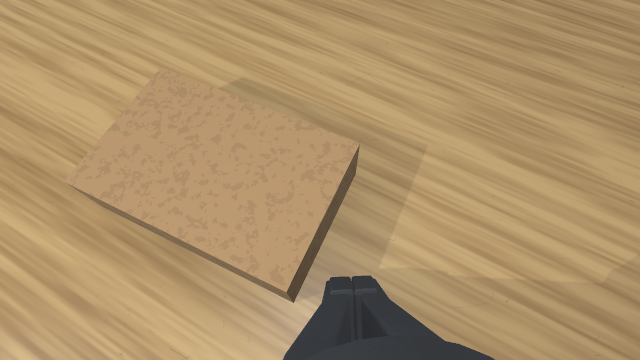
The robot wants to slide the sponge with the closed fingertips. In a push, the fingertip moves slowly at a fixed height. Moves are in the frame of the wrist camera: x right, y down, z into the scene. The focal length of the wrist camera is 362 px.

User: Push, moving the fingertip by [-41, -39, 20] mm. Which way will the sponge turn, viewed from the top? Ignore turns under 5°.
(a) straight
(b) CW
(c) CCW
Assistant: a
